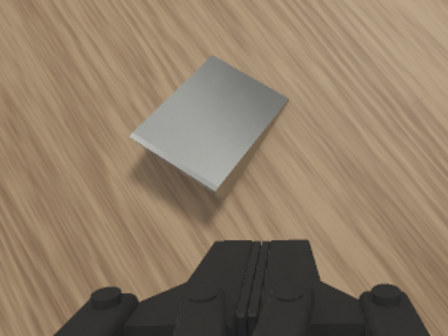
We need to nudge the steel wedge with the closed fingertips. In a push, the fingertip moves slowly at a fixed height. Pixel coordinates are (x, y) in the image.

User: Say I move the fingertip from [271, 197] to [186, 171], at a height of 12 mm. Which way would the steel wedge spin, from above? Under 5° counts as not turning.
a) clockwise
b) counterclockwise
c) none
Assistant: a
